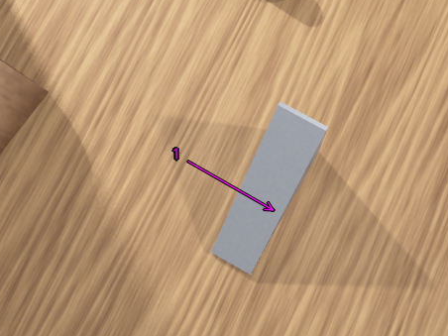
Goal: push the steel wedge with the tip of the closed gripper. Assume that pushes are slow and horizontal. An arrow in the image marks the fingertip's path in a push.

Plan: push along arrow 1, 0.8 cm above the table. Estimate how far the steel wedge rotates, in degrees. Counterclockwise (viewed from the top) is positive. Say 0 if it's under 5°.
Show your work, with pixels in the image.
The push goes from (188, 161) to (273, 210).
In the image, it goes mostly right.
The center of mass is at (275, 178).
The push's line passes below the center of mass.
Pushing right, below the center of mass, turns it counterclockwise.
Answer: 43
